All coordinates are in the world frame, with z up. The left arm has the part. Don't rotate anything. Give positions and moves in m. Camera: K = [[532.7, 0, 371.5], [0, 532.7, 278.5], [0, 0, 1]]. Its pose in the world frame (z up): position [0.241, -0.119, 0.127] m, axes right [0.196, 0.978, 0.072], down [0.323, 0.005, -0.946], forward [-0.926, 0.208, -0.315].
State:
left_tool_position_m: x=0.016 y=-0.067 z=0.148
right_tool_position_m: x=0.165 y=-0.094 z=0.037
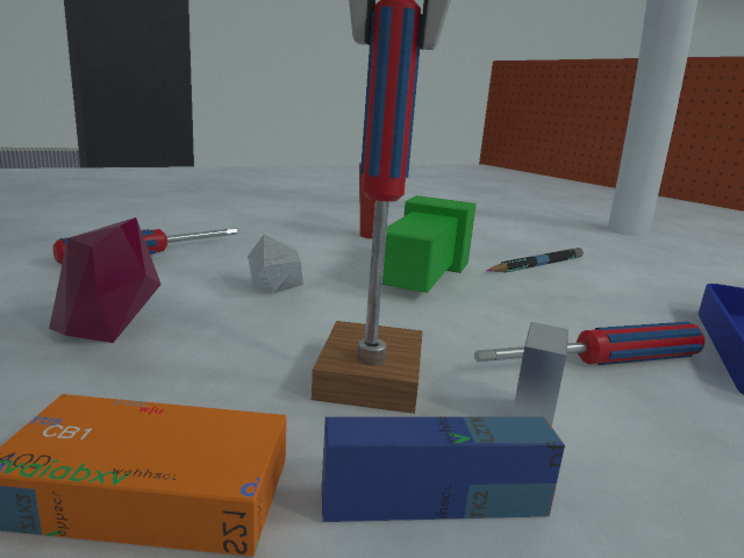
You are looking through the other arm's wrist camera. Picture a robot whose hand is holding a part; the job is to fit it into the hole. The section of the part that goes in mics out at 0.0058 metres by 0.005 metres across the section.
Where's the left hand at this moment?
x=0.016 y=-0.067 z=0.148
